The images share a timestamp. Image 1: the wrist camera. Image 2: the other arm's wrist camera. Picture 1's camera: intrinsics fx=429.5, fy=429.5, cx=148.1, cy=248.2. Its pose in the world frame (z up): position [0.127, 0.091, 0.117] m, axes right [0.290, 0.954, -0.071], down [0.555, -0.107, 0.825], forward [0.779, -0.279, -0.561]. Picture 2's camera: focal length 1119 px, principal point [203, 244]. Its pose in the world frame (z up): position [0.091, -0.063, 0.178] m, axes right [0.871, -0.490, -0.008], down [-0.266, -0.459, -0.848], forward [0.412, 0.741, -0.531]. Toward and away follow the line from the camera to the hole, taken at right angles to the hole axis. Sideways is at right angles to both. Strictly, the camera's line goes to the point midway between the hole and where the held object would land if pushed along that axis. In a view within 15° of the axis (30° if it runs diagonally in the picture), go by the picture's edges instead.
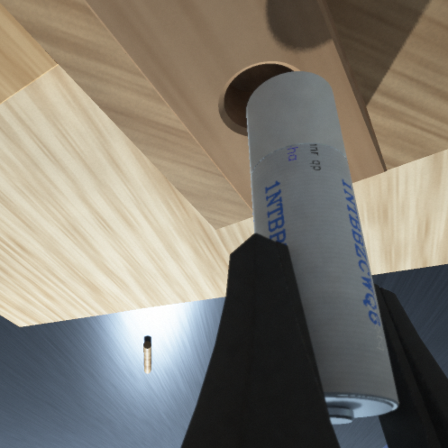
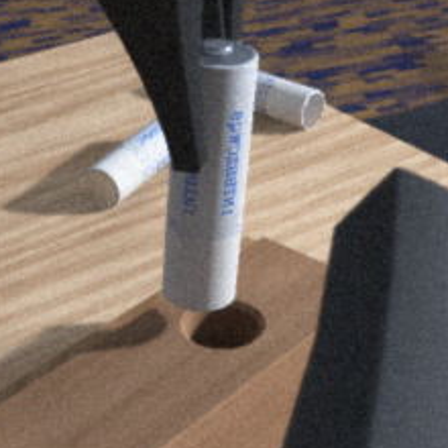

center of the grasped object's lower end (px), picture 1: [288, 105]
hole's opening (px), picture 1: [263, 102]
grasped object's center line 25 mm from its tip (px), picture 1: [304, 226]
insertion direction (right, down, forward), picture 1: [0.07, -0.82, 0.56]
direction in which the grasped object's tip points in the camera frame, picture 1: [0.07, -0.87, 0.49]
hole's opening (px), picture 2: [222, 323]
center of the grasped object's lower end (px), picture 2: [198, 292]
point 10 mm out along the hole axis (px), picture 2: [222, 281]
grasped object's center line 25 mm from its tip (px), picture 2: [207, 179]
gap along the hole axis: 6.1 mm
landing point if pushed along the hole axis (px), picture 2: [198, 317]
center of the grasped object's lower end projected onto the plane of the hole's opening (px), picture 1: [284, 83]
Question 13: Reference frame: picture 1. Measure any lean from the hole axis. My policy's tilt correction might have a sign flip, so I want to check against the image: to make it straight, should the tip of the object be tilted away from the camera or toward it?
The tip should be tilted away from the camera.
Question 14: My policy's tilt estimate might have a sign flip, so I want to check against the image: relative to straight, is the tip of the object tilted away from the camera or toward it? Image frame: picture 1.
The tip is tilted toward the camera.
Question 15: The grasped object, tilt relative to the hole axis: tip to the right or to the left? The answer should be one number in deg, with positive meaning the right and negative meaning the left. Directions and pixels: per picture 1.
+1.3
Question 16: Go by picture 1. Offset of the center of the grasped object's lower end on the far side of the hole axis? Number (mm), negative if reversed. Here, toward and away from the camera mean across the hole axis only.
-3.0
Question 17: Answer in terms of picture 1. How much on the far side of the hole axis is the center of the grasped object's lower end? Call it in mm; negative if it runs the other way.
-3.0
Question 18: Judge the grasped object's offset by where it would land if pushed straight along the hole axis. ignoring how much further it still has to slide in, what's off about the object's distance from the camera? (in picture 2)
it's too far
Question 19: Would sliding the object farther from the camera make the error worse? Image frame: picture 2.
Yes
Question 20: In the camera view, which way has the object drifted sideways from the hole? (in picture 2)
To the left
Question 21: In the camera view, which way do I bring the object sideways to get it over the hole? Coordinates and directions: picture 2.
To the right
